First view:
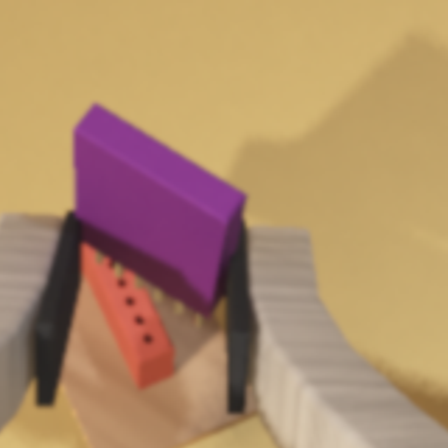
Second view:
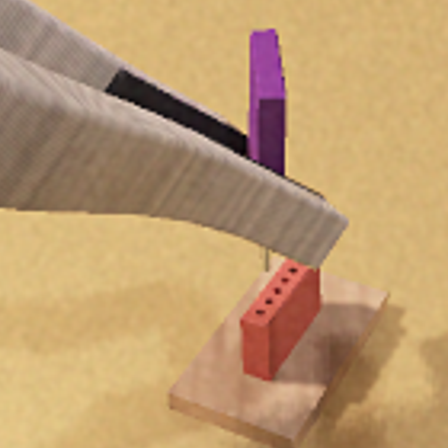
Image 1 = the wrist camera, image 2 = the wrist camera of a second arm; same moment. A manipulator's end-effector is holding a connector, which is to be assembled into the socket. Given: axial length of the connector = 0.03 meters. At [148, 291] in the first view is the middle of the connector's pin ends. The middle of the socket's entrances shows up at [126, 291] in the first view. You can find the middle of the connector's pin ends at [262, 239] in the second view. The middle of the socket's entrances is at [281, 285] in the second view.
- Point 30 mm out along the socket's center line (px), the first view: [122, 184]
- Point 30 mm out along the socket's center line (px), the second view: [277, 123]
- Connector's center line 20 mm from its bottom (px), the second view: [266, 124]
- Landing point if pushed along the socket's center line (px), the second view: [265, 309]
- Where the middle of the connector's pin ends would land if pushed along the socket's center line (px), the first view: [148, 332]
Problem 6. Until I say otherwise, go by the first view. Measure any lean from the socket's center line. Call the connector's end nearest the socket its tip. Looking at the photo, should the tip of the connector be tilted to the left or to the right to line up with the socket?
To the right.
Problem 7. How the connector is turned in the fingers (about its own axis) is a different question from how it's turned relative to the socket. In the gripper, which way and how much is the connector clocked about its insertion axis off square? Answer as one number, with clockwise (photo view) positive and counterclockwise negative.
30.3°
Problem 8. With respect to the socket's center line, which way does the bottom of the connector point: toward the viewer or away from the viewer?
Toward
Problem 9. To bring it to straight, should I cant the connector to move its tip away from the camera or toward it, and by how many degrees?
Tip away from the camera, 2.1°
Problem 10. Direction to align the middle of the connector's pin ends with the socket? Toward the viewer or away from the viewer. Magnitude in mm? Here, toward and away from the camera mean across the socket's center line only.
5 mm away
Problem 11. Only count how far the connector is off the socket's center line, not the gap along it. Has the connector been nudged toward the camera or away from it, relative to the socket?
Toward it
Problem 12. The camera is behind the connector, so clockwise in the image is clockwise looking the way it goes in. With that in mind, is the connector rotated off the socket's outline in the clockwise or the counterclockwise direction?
It's rotated off in the counterclockwise direction.
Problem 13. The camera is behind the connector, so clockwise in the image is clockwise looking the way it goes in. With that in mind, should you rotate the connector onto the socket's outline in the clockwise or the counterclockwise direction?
Rotate it in the clockwise direction.
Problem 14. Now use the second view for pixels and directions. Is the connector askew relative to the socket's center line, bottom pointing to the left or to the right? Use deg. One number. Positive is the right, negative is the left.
-2.9
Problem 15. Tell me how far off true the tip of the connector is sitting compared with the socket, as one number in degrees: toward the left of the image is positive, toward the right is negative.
2.9°
